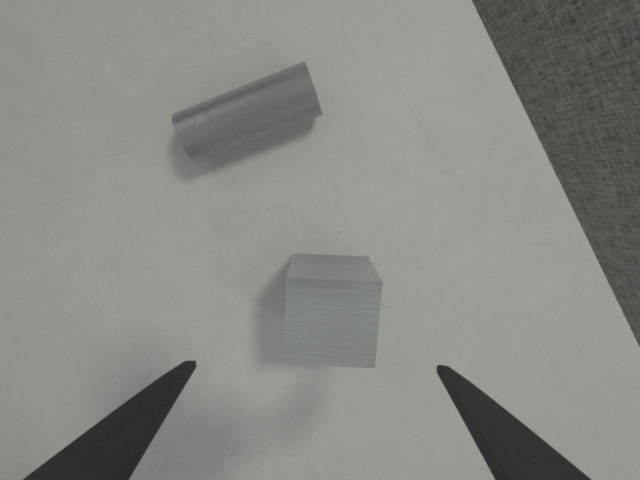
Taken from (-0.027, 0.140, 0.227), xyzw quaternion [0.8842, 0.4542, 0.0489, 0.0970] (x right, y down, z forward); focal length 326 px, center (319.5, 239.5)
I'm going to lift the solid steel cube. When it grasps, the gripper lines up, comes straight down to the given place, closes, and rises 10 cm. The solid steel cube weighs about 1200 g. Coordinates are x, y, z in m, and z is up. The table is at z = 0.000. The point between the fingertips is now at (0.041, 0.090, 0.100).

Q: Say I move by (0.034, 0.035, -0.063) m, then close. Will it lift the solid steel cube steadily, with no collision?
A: No.
